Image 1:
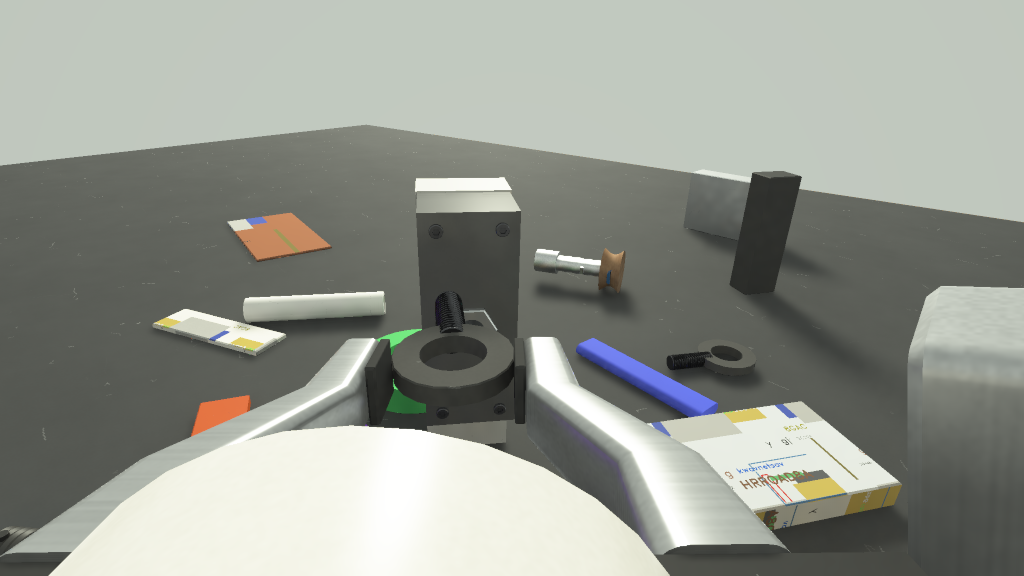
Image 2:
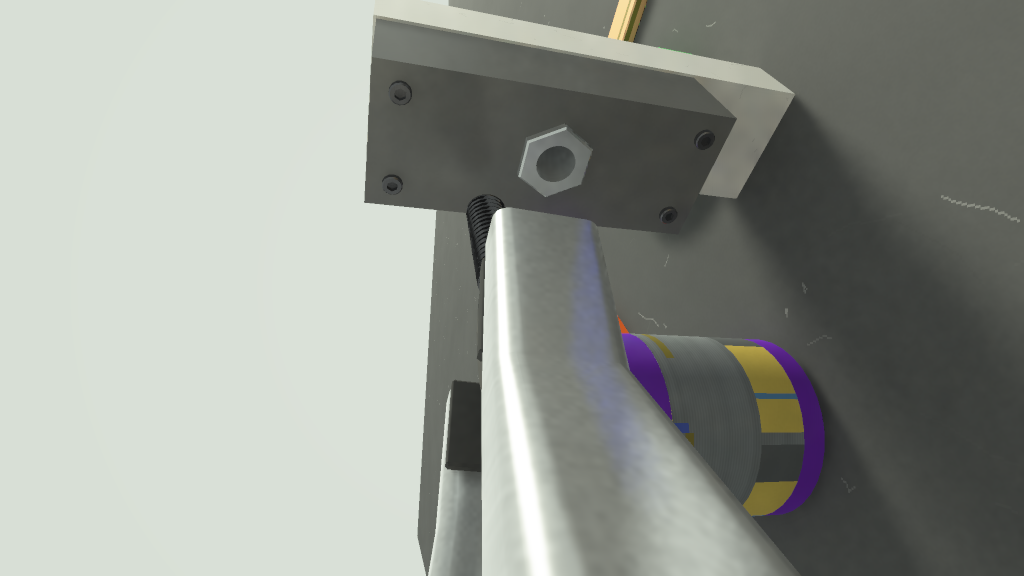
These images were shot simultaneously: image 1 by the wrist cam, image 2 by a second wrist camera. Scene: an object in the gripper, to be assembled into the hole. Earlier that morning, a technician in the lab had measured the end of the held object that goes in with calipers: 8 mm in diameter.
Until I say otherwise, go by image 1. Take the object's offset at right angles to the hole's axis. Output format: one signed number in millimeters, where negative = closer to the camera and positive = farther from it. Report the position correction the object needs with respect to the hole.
15.6
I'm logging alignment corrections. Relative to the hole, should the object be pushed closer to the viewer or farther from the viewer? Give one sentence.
It should be pushed farther from the viewer.
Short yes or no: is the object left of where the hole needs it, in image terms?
Yes
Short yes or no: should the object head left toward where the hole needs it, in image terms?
No
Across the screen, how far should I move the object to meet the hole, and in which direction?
5.7 mm to the right
